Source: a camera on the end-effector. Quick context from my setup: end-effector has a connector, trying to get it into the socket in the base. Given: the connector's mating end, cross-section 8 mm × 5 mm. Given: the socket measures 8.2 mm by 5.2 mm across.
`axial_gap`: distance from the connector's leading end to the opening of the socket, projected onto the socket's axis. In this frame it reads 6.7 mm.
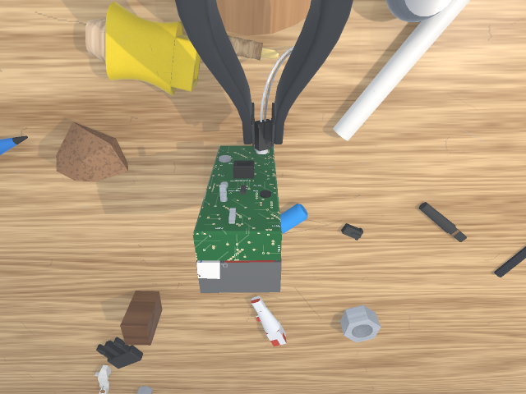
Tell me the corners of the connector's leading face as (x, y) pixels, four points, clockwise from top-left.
(254, 148), (266, 146), (271, 148), (259, 151)
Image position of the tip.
(263, 148)
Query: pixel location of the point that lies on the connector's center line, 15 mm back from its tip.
(263, 122)
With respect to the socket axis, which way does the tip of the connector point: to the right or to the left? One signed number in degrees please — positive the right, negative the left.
0
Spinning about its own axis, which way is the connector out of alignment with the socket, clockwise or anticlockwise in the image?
It's out anticlockwise.
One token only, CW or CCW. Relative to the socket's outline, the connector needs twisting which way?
CW
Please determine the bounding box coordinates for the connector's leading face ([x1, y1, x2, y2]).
[254, 146, 271, 151]
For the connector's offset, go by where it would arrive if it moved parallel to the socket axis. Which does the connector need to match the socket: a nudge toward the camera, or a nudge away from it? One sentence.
It needs a nudge toward the camera.
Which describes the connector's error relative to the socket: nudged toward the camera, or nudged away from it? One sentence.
It's nudged away from the camera.
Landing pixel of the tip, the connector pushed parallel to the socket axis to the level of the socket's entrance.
(263, 159)
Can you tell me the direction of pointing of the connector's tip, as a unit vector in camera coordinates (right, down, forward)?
[-0.01, 0.85, 0.52]
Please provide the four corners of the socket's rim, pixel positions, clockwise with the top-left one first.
(236, 161), (251, 161), (250, 165), (235, 165)
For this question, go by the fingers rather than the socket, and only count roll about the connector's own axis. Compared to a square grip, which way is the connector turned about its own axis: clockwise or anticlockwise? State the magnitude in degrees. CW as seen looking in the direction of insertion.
Can't tell exactly from this view: somewhere between 1 degree anticlockwise and 34 degrees anticlockwise. A closer look or another angle would help.
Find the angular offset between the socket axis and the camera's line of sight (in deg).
65 degrees
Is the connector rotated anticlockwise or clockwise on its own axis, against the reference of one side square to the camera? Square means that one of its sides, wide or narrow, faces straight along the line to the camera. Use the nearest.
Anticlockwise
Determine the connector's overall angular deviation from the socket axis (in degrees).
0 degrees
